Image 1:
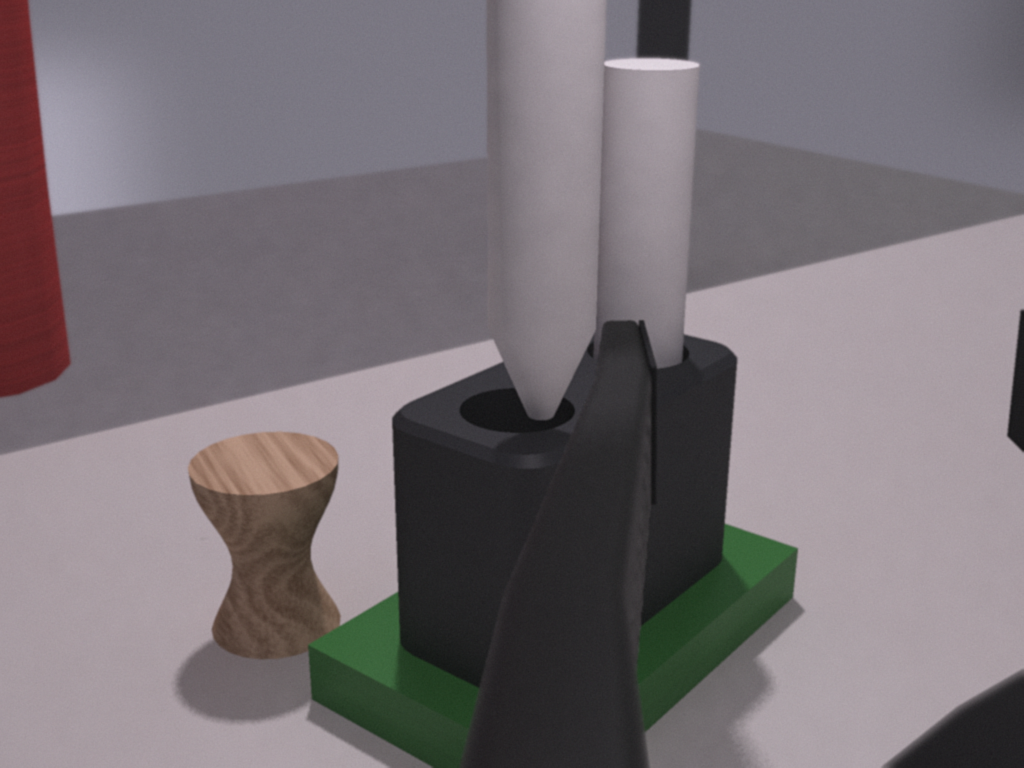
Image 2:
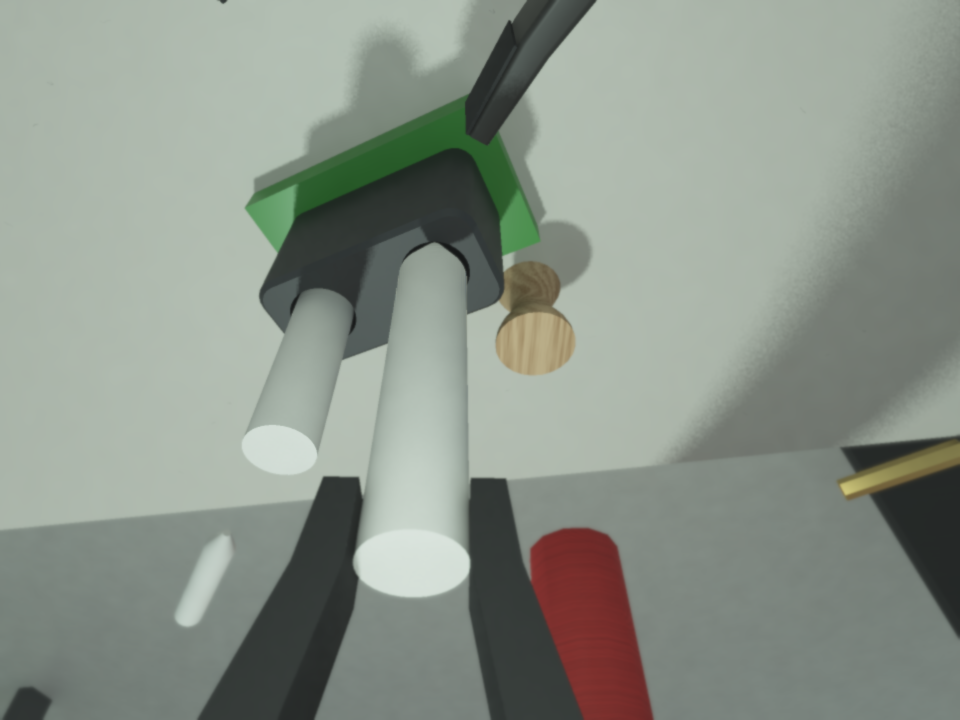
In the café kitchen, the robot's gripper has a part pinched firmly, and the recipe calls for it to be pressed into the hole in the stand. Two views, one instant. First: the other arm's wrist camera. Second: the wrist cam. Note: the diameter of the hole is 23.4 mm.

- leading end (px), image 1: (540, 414)
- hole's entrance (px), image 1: (517, 409)
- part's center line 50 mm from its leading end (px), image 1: (544, 159)
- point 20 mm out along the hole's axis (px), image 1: (517, 315)
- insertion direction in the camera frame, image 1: [0.00, 0.93, 0.37]
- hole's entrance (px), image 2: (435, 272)
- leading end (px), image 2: (434, 249)
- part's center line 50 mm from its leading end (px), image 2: (428, 340)
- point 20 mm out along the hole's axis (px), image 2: (432, 306)
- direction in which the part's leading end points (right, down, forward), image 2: [-0.02, -0.62, 0.79]
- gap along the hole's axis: 2.8 mm
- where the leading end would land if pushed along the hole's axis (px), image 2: (435, 245)
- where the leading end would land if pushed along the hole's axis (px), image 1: (540, 427)
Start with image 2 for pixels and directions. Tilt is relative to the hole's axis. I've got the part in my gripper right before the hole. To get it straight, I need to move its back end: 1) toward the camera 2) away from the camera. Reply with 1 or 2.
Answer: 2
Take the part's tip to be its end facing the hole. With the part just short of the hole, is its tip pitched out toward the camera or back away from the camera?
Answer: Back away from the camera
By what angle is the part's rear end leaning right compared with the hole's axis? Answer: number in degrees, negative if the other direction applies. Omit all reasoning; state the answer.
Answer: 1
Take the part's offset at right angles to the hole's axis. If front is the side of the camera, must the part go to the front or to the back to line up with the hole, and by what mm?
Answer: To the back, 10.3 mm.
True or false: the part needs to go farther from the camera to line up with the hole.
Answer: True
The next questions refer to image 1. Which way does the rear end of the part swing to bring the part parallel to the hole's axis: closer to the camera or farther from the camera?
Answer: farther
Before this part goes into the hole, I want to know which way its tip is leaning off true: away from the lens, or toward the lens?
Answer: Away from the lens
